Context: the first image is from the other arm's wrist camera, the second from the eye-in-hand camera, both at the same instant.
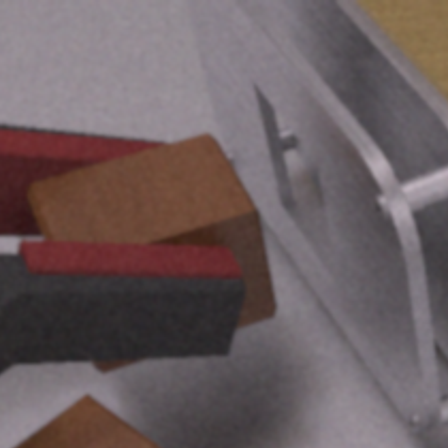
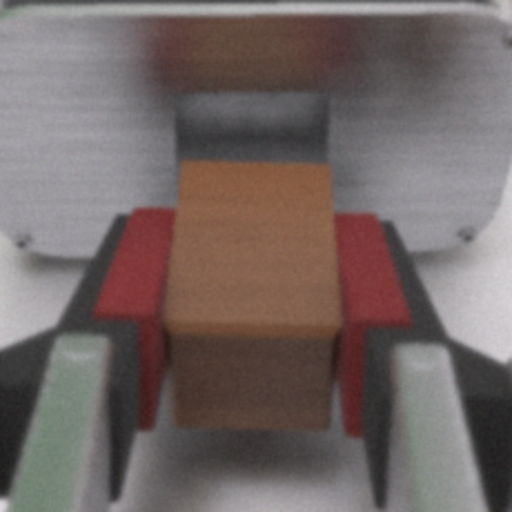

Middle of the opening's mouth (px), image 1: (297, 185)
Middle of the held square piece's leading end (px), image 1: (247, 223)
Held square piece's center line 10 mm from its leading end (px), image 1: (197, 239)
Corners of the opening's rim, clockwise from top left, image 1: (252, 80), (317, 164), (341, 287), (280, 203)
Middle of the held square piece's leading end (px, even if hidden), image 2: (254, 210)
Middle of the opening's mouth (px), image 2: (252, 151)
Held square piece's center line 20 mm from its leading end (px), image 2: (252, 298)
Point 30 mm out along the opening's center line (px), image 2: (258, 279)
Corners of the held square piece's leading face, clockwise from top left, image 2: (189, 161), (322, 164), (315, 255), (192, 252)
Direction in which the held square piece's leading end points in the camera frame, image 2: [0.02, -0.57, 0.82]
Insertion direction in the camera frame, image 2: [-0.03, -0.60, 0.80]
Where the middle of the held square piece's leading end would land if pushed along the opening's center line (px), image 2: (252, 166)
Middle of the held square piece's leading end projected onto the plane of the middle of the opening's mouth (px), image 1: (301, 202)
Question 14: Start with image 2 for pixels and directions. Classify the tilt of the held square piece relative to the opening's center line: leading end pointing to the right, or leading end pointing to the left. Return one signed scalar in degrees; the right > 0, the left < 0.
3
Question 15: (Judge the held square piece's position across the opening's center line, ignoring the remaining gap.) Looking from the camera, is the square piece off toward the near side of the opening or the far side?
Far side
